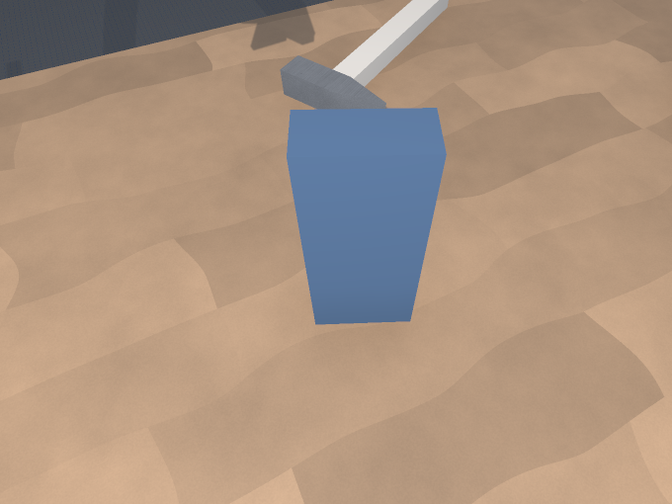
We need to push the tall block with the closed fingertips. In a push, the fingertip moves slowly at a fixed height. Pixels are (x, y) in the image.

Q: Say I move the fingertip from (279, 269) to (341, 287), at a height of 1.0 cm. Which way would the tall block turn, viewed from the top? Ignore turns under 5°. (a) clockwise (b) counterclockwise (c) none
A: c
